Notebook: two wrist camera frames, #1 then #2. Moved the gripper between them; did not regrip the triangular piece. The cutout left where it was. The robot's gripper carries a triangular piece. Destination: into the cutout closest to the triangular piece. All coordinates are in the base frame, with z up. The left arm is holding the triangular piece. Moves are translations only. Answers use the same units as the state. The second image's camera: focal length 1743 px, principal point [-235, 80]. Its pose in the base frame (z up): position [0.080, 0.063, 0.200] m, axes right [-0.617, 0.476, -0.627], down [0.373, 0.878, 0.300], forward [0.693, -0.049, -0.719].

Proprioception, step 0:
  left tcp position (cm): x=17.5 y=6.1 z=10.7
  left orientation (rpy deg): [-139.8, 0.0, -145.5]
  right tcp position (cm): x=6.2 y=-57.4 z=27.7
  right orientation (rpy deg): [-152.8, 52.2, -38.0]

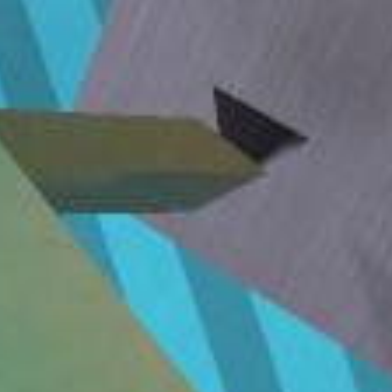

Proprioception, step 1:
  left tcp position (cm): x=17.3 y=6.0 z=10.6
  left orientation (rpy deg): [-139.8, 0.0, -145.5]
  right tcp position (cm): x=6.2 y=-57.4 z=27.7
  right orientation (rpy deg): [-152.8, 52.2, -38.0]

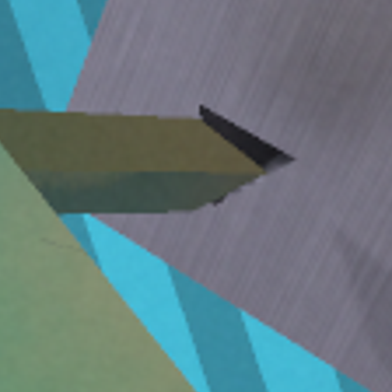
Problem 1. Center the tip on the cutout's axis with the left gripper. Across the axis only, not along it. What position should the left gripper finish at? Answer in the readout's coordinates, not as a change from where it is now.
x=17.7 y=6.1 z=10.6
